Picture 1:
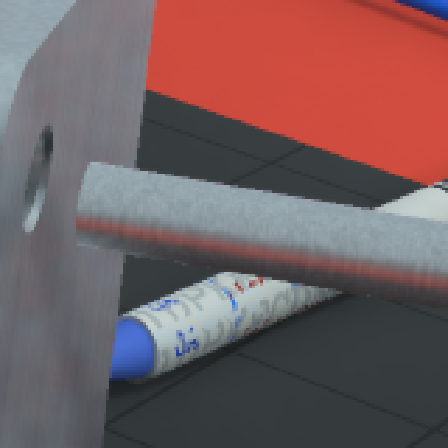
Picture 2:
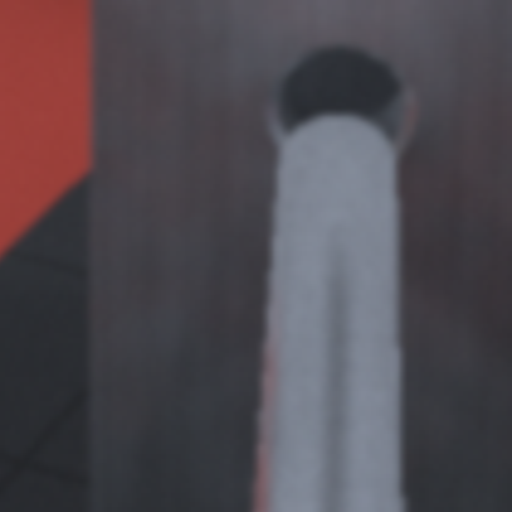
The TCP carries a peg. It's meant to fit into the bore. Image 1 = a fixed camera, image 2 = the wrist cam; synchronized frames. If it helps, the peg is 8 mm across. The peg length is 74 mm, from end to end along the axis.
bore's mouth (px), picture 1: (38, 178)
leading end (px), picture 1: (84, 203)
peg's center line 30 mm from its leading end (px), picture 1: (387, 255)
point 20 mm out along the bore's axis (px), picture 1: (237, 216)
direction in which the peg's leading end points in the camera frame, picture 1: [-0.98, -0.13, 0.16]
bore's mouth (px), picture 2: (341, 112)
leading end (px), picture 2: (337, 167)
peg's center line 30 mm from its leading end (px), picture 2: (330, 427)
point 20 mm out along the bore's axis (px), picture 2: (329, 266)
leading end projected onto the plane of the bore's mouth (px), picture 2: (340, 132)
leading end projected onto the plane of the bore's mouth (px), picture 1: (36, 194)

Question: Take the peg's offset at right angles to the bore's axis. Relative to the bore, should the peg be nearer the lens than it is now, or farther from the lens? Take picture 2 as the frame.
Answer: Nearer

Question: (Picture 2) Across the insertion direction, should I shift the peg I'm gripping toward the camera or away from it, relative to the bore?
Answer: I should shift it toward the camera.

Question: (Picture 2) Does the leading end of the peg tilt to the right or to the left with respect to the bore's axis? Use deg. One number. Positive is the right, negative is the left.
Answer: -1

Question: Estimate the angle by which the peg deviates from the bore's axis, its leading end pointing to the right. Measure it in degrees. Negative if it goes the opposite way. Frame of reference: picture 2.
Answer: -1

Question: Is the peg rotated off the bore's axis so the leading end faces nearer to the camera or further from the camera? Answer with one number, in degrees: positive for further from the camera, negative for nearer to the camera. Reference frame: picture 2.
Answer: 1

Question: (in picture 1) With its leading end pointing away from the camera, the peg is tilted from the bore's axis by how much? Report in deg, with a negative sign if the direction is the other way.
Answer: -1

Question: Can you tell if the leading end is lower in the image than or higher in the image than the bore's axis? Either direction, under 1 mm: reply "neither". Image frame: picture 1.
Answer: lower

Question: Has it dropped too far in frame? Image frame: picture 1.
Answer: Yes
